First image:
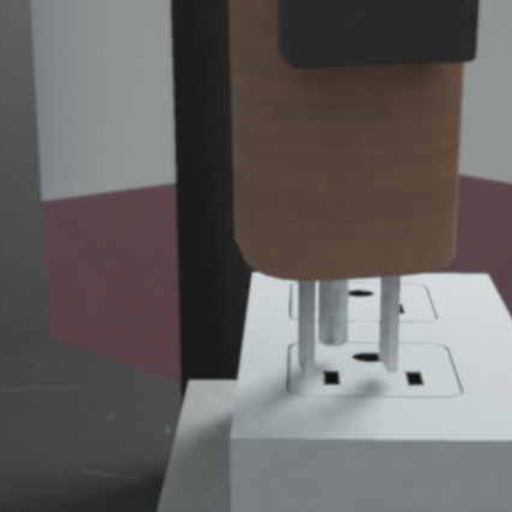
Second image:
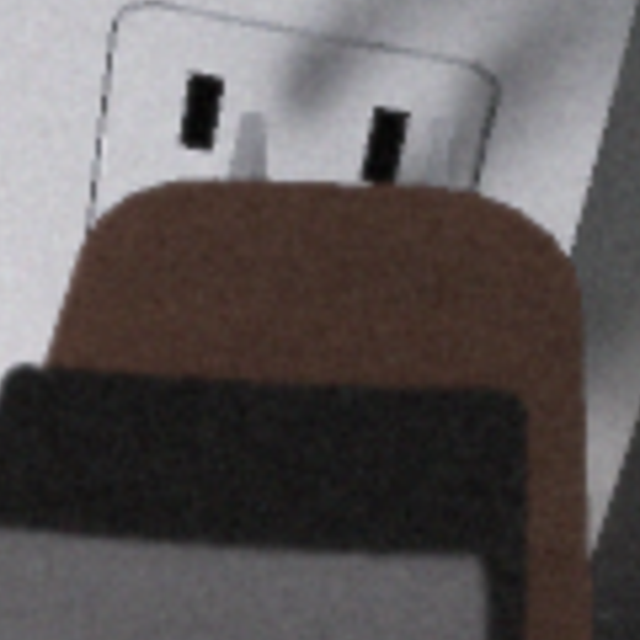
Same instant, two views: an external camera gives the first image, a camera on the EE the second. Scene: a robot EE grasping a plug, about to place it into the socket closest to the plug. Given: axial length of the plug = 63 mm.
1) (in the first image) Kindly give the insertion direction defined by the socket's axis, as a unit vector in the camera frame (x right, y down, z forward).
[-0.01, 0.93, 0.36]

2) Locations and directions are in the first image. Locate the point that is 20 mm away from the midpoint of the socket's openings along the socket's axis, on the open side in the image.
(375, 241)

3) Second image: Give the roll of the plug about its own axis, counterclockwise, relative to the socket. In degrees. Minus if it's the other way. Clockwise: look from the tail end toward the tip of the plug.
10

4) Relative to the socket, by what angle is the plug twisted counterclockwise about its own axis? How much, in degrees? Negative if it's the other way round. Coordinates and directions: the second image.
10

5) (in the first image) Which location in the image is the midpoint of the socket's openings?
(371, 368)

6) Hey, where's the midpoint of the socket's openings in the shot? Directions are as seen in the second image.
(283, 182)

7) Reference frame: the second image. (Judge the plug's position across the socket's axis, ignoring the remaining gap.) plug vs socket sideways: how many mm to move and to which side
5 mm, left

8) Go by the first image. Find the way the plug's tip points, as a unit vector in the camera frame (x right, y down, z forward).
[0.00, 0.89, 0.45]

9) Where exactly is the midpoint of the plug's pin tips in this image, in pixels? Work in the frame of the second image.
(351, 206)

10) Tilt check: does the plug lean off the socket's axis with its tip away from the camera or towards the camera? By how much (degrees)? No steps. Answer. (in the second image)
6° away

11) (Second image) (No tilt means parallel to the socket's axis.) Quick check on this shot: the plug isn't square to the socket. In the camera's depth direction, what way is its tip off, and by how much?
Away from the camera, 6°

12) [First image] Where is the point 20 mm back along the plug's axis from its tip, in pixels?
(342, 232)

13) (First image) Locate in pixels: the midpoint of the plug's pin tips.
(340, 356)

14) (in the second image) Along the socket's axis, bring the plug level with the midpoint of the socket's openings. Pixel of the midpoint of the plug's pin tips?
(354, 188)

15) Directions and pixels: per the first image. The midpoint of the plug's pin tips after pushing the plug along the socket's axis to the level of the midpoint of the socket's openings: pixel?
(340, 369)

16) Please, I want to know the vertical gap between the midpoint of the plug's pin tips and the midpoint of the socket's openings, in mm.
2
